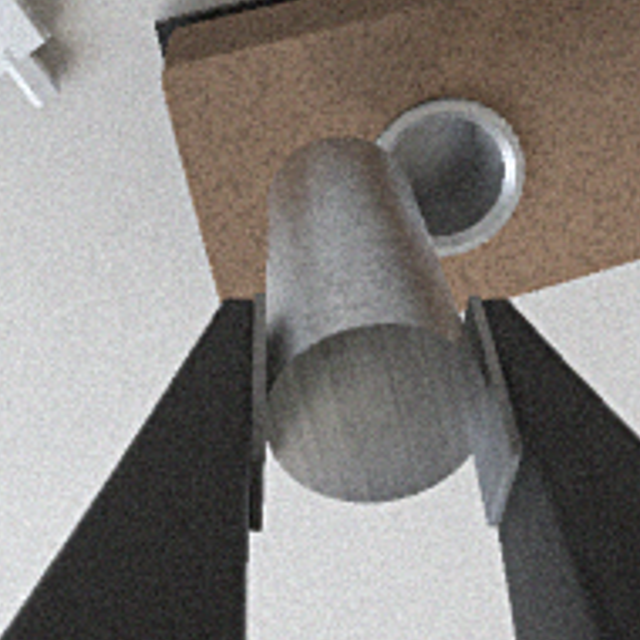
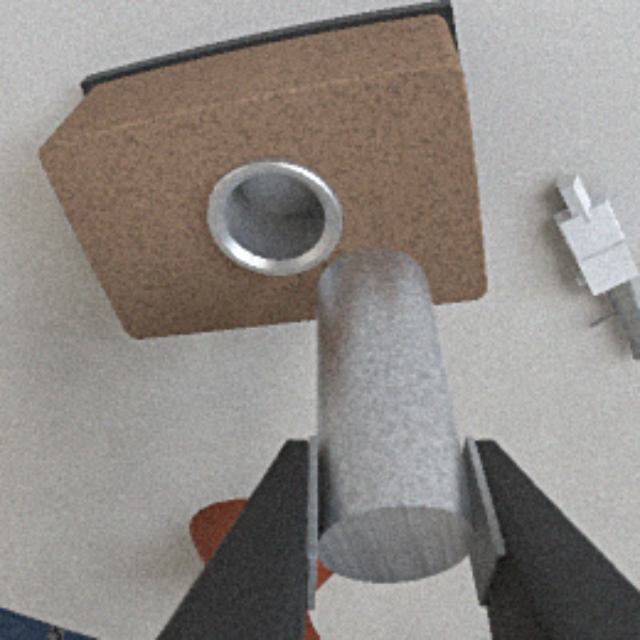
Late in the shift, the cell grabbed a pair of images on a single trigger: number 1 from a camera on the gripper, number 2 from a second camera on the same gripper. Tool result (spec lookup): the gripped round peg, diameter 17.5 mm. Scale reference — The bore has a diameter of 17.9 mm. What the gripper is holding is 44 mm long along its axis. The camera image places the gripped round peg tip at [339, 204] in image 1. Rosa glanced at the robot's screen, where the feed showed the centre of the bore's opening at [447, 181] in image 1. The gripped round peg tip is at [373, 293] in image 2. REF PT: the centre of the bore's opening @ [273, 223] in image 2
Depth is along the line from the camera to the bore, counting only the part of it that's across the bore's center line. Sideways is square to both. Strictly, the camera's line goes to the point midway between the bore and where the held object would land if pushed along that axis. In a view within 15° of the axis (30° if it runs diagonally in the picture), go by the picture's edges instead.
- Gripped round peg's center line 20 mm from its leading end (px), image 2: [382, 387]
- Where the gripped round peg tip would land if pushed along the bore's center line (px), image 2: [373, 240]
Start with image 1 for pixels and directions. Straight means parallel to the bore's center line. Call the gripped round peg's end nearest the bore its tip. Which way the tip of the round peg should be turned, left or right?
It should be turned to the left.
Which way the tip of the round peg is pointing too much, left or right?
It points too much to the right.
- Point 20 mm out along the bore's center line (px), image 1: [489, 236]
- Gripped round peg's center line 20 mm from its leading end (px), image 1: [353, 279]
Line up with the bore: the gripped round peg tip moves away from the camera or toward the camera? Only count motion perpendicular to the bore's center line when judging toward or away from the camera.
Away
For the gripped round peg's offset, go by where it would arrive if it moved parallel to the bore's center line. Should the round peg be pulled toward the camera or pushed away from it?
pushed
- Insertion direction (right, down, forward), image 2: [0.07, -0.62, 0.78]
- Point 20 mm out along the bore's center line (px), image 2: [255, 299]
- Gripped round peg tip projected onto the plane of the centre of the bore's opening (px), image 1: [324, 166]
